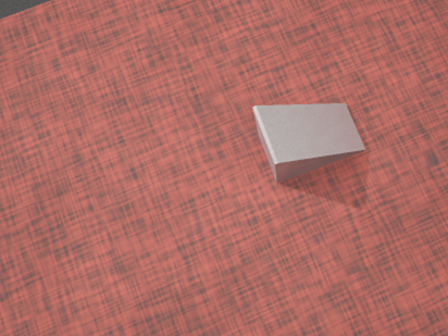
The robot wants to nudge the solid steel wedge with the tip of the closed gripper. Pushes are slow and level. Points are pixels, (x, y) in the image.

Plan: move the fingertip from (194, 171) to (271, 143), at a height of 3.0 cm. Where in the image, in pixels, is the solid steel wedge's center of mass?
(299, 140)

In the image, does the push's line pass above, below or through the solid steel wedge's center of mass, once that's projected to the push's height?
Through it

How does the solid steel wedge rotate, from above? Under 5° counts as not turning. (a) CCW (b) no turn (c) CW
b
